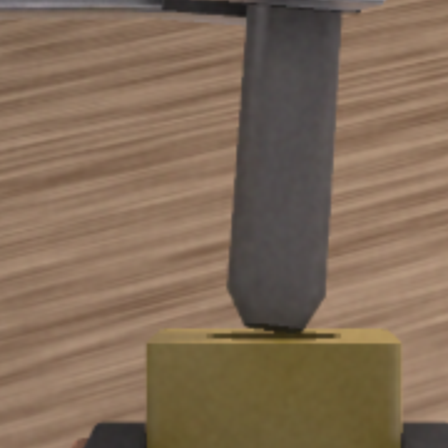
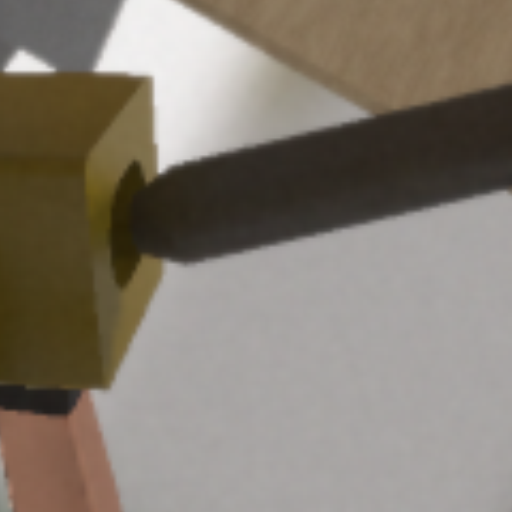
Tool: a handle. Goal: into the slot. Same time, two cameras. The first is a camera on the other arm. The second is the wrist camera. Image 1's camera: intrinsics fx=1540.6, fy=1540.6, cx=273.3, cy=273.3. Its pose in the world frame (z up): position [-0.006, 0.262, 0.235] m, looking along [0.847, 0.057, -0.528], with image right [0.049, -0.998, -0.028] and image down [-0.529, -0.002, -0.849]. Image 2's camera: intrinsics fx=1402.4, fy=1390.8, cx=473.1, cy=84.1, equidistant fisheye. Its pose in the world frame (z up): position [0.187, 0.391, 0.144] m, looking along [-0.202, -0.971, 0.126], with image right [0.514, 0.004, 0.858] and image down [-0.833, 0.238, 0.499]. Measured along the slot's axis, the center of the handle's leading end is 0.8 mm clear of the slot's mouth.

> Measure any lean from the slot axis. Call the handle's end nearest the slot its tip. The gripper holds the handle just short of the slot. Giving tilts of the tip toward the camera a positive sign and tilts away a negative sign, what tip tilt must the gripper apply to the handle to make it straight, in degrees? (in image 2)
+2°
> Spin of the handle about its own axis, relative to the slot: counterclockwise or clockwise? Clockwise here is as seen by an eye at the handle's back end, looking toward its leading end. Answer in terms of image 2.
Counterclockwise
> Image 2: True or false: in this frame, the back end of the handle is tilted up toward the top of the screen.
True
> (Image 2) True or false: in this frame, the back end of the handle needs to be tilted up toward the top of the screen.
False
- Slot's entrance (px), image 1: [273, 335]
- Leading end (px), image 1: [273, 328]
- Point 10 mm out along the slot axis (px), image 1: [273, 245]
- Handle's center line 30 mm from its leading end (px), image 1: [290, 70]
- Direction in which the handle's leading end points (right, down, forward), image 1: [-0.07, 0.98, -0.21]
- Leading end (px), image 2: [138, 224]
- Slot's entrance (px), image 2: [129, 223]
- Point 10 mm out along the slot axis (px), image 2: [235, 226]
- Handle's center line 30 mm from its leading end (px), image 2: [453, 149]
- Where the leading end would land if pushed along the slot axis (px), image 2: [129, 223]
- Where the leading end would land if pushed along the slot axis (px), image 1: [273, 335]
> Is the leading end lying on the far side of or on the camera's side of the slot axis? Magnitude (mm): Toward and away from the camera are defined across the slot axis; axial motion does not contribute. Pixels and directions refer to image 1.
0.0 mm
